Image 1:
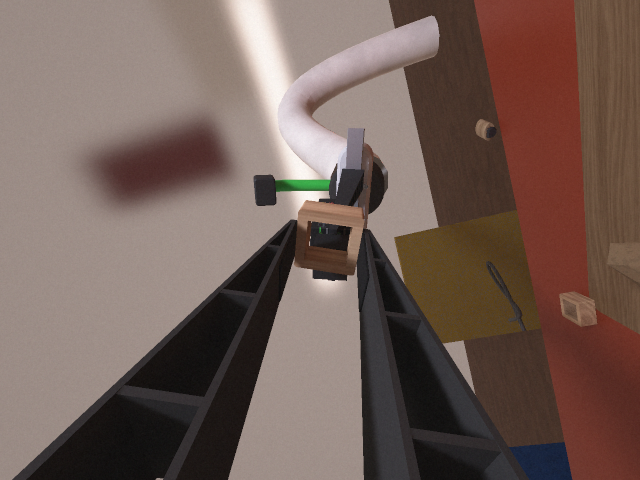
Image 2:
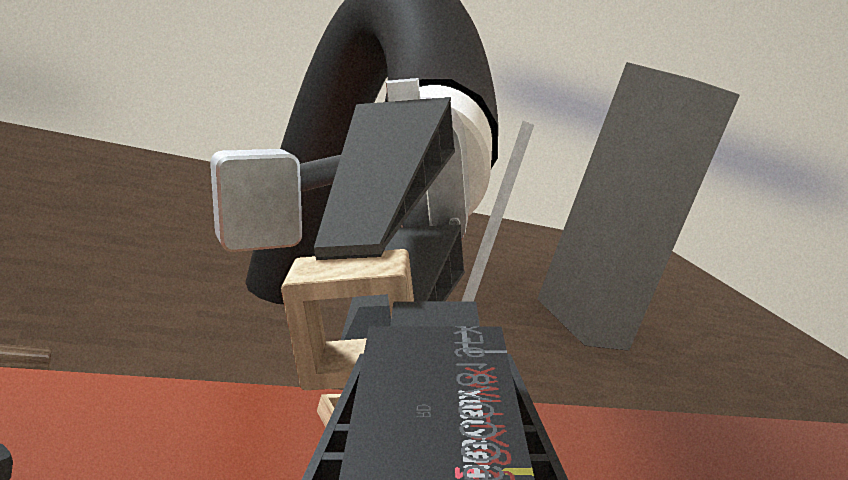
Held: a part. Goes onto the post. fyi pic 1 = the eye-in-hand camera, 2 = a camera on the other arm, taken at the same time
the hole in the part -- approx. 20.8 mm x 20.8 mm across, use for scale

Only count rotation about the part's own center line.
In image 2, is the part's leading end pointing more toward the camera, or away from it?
Toward
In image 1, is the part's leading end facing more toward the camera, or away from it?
Away
